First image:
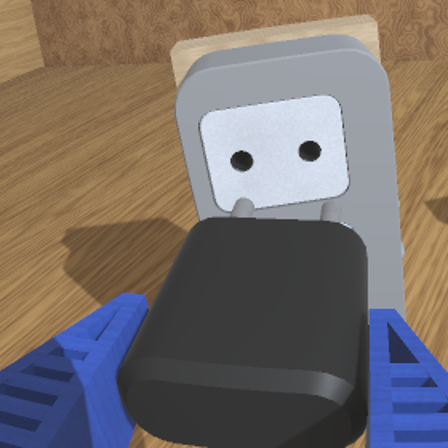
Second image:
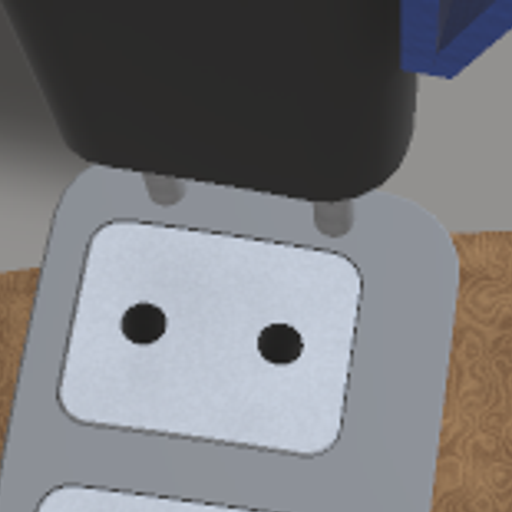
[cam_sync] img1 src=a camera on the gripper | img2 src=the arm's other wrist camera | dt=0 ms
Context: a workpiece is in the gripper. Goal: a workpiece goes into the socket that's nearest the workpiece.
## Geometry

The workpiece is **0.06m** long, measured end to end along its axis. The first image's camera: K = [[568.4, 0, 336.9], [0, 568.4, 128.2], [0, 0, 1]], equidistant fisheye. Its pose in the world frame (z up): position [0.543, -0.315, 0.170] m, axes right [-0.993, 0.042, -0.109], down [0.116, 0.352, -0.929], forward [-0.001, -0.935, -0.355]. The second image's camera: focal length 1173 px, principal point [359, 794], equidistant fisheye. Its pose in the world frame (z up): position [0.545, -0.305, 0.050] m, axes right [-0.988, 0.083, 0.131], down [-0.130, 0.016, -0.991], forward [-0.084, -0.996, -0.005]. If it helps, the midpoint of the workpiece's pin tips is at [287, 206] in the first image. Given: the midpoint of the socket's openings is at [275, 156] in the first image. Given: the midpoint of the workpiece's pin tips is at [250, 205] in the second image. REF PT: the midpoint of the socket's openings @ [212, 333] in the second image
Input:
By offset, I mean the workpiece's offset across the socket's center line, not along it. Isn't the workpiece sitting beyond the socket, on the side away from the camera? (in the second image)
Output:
Yes

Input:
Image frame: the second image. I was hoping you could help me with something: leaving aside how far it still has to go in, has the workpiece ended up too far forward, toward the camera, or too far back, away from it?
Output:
back

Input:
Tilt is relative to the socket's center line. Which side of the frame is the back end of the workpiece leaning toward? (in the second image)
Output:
Left

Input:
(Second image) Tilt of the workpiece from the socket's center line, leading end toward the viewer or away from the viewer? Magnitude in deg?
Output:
0°

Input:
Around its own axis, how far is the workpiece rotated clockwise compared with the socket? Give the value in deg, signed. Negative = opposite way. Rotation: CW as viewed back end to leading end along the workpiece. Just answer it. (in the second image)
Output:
7

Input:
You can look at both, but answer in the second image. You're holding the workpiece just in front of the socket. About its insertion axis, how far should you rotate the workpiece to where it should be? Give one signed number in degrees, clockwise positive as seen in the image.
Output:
-7°
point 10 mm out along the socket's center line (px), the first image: [276, 171]
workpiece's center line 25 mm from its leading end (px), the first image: [271, 273]
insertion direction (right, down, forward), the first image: [-0.13, -0.34, 0.93]
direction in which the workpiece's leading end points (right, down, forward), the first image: [0.04, -0.36, 0.93]
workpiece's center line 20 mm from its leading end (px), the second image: [232, 109]
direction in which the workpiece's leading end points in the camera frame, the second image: [0.00, 0.00, 1.00]
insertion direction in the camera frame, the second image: [-0.17, -0.03, 0.99]
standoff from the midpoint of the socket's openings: 35.2 mm
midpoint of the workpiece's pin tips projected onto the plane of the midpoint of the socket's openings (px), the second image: [230, 319]
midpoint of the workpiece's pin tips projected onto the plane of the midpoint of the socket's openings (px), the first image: [282, 146]

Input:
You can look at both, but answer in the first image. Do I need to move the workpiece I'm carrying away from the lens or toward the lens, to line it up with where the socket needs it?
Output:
I need to move it away from the lens.
